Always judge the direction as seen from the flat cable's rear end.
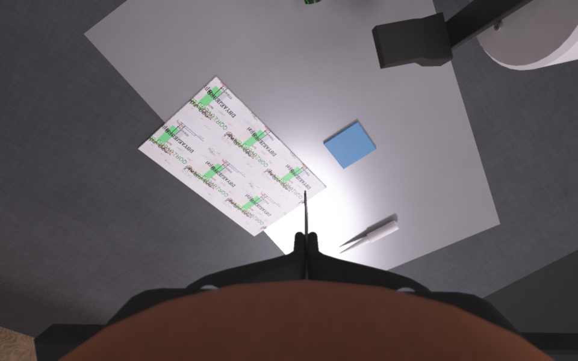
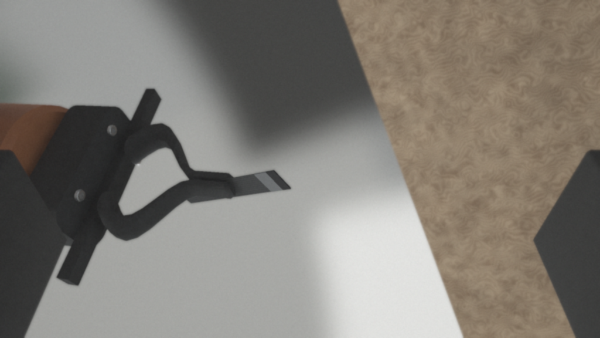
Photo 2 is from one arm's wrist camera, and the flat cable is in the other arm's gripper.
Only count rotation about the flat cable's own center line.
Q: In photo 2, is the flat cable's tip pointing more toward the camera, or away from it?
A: toward
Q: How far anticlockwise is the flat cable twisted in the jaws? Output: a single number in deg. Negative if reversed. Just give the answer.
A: 4
